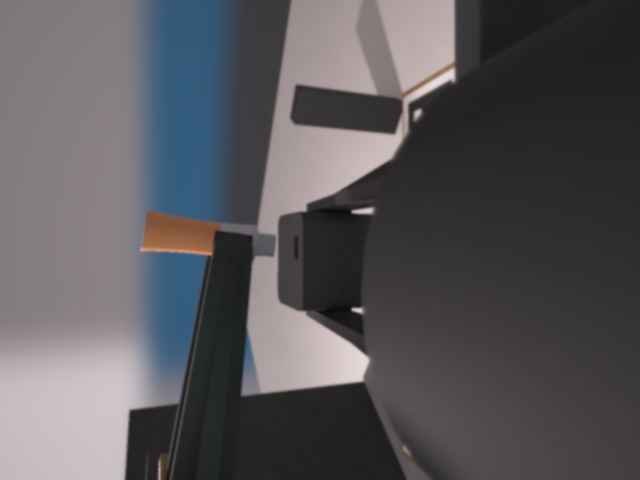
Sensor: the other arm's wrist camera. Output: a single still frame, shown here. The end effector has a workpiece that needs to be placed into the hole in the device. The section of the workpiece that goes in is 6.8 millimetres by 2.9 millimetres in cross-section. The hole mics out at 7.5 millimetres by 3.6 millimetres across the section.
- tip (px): (274, 246)
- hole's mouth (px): (296, 246)
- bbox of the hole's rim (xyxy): [294, 233, 298, 259]
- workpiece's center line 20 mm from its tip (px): (205, 237)
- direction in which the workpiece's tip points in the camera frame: [0.92, 0.12, 0.38]
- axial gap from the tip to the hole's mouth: 5.8 mm
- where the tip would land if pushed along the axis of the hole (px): (292, 246)
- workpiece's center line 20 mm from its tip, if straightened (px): (204, 246)

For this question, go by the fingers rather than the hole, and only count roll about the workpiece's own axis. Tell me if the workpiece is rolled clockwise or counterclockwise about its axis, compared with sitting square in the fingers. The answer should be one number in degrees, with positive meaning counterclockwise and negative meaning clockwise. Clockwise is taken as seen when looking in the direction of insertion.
0

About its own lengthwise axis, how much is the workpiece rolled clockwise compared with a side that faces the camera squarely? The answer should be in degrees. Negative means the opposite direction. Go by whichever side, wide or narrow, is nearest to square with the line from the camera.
-1

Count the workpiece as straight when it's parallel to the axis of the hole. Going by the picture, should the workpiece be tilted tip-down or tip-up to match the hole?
tip-up

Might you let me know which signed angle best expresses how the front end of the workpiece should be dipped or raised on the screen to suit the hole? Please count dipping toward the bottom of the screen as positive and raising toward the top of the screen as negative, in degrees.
-7°

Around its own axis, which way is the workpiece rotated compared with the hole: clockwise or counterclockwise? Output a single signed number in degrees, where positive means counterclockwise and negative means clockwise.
0

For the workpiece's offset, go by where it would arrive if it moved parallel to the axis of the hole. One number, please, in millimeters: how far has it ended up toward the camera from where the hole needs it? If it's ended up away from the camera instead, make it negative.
-3.2 mm
